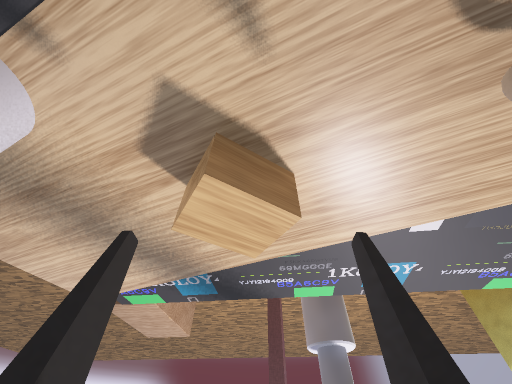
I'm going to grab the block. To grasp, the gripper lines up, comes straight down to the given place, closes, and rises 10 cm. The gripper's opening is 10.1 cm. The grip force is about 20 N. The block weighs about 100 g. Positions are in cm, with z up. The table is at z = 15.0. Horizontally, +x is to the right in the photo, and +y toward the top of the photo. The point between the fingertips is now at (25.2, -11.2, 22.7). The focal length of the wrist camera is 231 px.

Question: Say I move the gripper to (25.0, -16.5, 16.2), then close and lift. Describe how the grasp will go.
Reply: It slips out as the fingers close.

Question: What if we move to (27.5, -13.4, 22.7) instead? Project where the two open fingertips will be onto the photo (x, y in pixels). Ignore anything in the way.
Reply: (192, 261) and (384, 262)

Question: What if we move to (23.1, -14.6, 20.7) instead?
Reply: (132, 240) and (293, 242)
